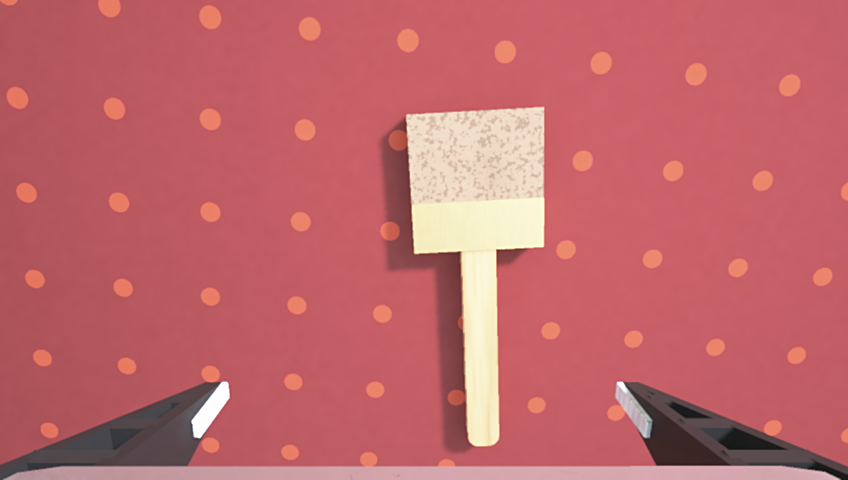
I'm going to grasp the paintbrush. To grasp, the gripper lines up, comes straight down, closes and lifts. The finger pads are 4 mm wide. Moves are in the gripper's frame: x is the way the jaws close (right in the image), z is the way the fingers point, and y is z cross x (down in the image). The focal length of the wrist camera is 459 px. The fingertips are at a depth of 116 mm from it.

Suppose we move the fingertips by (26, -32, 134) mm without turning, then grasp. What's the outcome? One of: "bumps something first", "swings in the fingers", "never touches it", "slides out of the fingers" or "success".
success

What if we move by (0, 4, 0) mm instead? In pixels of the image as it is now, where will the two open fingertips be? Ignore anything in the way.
(230, 404) and (613, 404)

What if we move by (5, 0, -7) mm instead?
(237, 404) and (646, 404)

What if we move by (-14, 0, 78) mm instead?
(272, 286) and (507, 286)

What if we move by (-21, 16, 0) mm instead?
(152, 443) and (527, 443)

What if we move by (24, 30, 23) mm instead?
(344, 433) and (652, 433)

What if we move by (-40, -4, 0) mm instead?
(66, 374) and (457, 374)

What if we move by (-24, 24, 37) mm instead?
(210, 392) and (495, 392)

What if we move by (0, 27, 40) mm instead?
(282, 395) and (560, 395)
